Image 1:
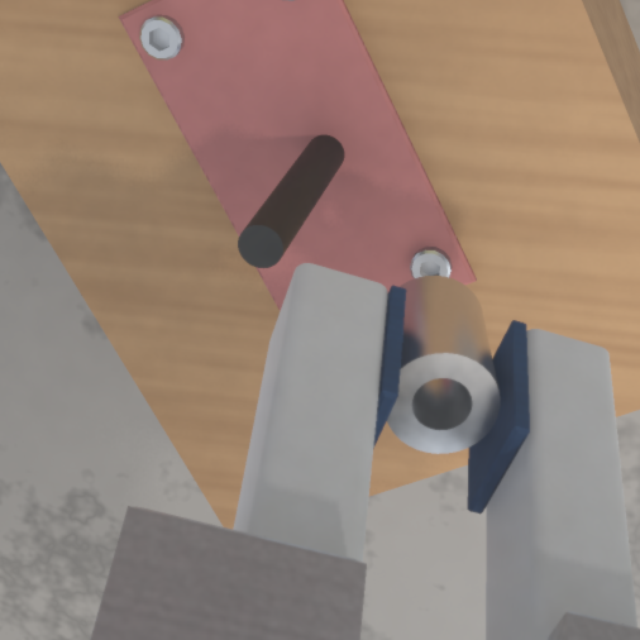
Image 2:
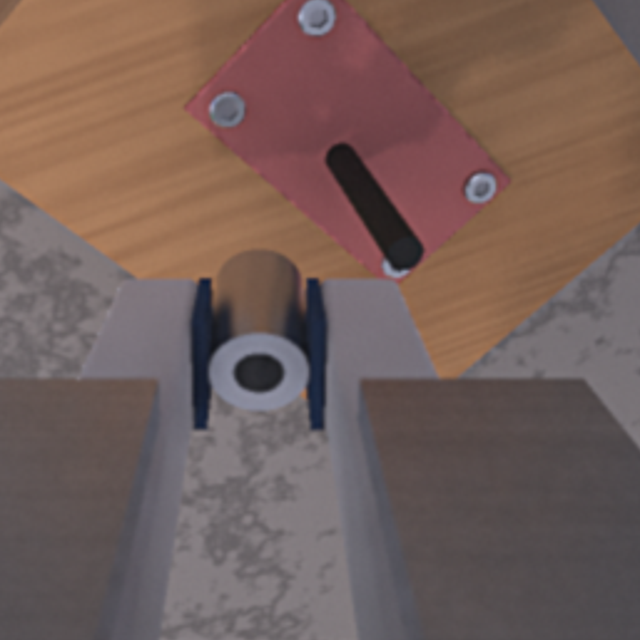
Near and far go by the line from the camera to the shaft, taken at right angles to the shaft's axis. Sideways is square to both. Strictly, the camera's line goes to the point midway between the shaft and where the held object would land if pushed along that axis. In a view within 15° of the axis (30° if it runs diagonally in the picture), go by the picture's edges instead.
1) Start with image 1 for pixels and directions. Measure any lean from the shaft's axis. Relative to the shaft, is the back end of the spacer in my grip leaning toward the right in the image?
Yes

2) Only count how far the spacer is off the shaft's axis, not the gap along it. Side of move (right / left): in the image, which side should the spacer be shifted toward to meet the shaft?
Left
